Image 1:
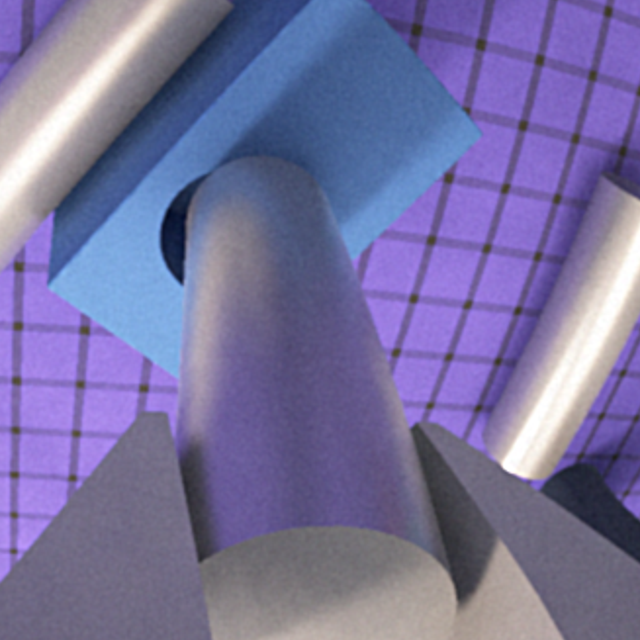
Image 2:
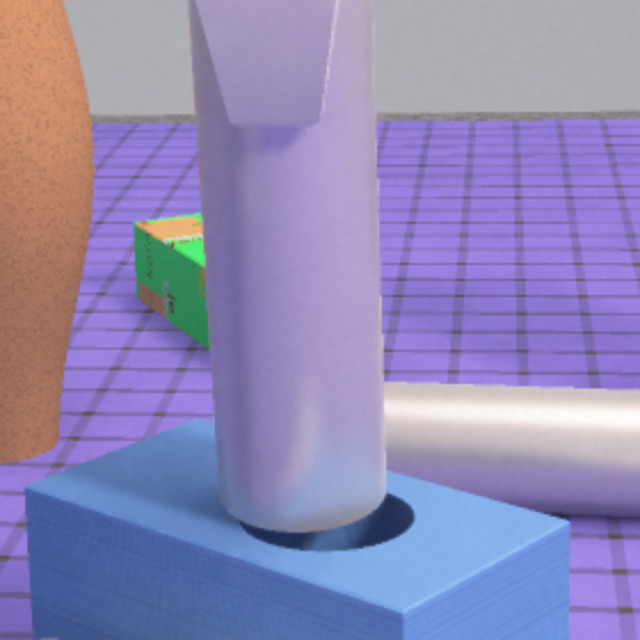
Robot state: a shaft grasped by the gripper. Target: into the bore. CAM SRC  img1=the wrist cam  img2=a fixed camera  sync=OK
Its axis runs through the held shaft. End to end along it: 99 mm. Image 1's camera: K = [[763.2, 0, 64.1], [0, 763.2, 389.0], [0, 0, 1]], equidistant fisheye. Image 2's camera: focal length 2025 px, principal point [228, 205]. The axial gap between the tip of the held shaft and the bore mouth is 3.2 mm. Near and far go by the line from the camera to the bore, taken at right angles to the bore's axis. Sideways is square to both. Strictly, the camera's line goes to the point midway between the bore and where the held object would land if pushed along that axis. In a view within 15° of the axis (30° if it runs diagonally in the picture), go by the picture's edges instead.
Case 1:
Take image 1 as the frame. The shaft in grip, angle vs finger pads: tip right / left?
right
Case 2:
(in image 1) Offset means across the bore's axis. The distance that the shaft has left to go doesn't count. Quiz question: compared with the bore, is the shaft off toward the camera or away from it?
Toward it
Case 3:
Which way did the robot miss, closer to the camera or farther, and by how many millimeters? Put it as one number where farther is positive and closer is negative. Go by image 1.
-1.6 mm
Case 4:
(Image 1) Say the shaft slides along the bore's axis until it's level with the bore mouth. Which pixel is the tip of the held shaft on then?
[257, 219]
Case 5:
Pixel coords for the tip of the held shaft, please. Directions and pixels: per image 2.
[302, 489]
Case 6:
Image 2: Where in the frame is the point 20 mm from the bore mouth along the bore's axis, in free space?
[324, 408]
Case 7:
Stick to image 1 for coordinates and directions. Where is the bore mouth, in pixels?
[232, 237]
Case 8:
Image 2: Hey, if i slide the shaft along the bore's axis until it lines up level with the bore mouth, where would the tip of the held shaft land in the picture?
[303, 506]
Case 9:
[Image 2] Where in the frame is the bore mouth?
[326, 516]
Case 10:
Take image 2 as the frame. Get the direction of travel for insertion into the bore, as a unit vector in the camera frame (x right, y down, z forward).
[0.03, 0.97, 0.23]
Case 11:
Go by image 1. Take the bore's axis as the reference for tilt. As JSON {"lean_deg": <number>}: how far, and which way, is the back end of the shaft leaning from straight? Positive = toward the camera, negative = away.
{"lean_deg": 4.2}
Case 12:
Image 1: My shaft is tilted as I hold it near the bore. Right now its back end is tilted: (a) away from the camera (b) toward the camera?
b
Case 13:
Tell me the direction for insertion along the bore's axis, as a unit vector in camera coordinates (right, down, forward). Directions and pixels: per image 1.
[0.02, -0.59, 0.81]
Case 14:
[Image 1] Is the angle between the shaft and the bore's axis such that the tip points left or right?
right
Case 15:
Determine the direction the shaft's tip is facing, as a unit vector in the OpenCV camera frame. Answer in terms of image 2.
[0.05, 0.93, 0.36]
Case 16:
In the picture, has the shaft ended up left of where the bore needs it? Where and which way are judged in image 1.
No
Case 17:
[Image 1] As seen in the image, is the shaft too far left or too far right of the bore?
Too far right
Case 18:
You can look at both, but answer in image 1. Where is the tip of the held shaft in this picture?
[260, 225]
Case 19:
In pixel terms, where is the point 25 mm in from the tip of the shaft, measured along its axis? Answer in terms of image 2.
[296, 362]
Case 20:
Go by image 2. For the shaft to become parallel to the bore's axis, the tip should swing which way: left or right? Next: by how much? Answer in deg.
left, 1.0°
